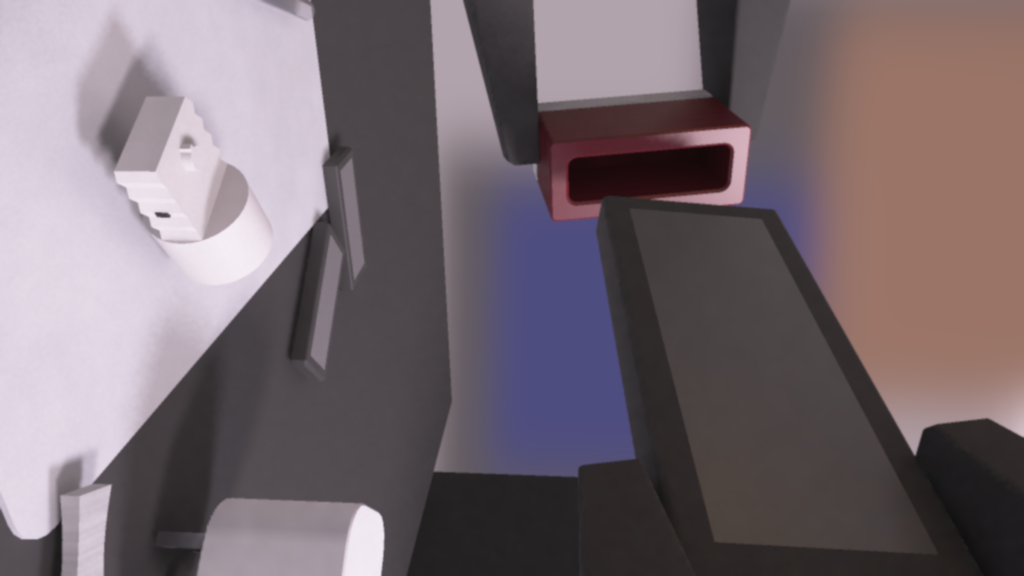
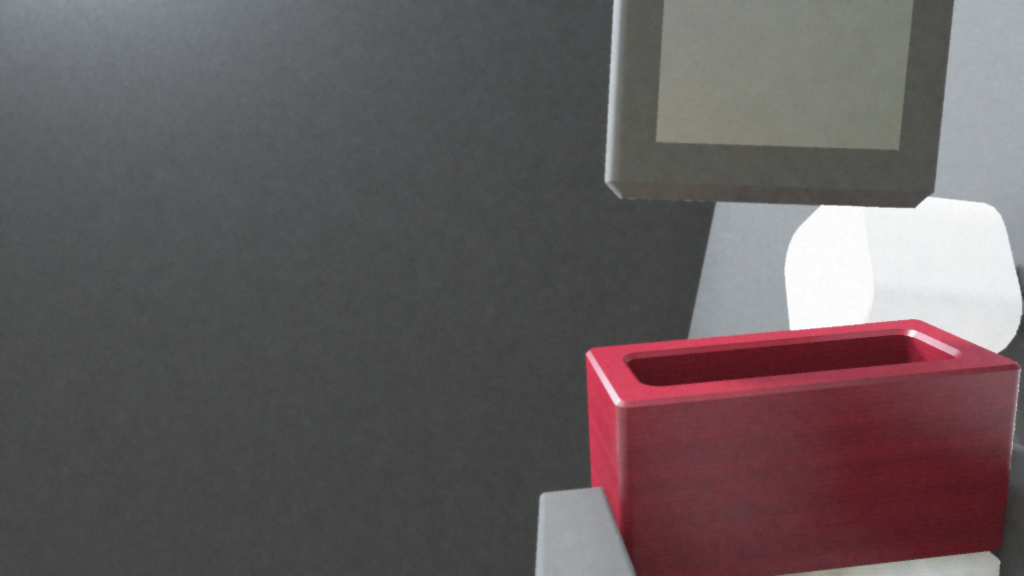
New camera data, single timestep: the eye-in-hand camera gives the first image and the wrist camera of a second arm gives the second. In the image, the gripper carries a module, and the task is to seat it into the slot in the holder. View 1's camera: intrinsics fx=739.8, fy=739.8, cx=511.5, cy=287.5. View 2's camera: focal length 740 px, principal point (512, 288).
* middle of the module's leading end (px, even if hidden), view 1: (684, 218)
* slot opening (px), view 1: (650, 174)
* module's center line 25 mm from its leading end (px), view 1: (718, 313)
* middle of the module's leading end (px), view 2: (759, 203)
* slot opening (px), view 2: (786, 355)
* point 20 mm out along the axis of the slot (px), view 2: (791, 141)
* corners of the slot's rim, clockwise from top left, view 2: (623, 355), (907, 328), (964, 355), (646, 385)
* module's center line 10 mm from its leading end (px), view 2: (768, 93)
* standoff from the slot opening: 14.4 mm
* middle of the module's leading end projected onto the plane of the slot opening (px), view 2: (757, 349)
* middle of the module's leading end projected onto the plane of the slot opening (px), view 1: (659, 185)

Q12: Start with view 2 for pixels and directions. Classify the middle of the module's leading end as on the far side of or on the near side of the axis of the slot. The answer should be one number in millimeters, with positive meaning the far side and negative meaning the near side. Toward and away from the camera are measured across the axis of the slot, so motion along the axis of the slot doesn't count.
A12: 1.3

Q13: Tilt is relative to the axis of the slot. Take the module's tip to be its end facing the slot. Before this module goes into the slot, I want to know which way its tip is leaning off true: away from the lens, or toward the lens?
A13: Toward the lens

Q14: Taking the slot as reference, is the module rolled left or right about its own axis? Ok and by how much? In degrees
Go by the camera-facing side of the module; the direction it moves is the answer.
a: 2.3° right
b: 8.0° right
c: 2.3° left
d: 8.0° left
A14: d

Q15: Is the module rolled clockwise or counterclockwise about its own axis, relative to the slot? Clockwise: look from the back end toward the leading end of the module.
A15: clockwise

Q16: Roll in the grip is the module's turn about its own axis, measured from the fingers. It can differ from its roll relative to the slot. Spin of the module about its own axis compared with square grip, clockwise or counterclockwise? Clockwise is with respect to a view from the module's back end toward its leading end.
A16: clockwise

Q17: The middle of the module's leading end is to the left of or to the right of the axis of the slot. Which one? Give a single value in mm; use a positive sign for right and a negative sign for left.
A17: -2.6

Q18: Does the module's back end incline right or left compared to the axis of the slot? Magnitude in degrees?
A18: 3.2° right

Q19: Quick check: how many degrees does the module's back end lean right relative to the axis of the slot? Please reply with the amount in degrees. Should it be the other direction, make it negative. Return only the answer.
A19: 3.2

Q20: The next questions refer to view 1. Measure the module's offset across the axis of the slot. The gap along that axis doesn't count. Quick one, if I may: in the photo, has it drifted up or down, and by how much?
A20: Down, 2.2 mm

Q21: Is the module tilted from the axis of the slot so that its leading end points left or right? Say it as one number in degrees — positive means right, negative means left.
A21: 6.0

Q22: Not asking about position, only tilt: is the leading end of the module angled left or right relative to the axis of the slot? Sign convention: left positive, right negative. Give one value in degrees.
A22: -6.0
